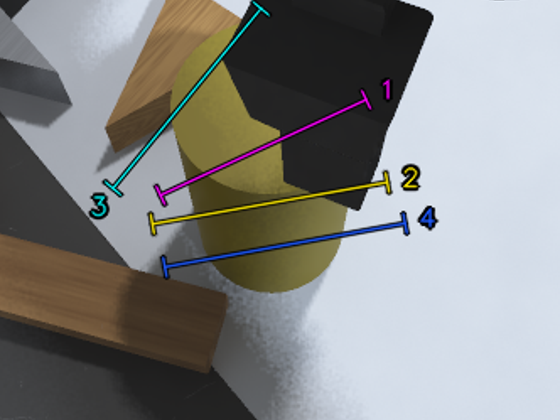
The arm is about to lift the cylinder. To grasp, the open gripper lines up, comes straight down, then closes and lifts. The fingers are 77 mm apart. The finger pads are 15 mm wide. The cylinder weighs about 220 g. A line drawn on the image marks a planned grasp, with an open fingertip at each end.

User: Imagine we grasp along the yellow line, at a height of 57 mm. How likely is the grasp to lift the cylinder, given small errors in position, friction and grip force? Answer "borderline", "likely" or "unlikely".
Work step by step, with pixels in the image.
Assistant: Open fingertips: (152, 223) and (387, 182)
Way in: clear.
The fingers overlap it by 43 mm from their tips.
Width at the pads: 53 mm
Once gripped, the pads press on it about 15° from head-on.
Weight: about 220 g
Center of mass: (270, 170), 14 mm horizontally from the middle of where it's gripped
The pads can hold that.
Answer: likely
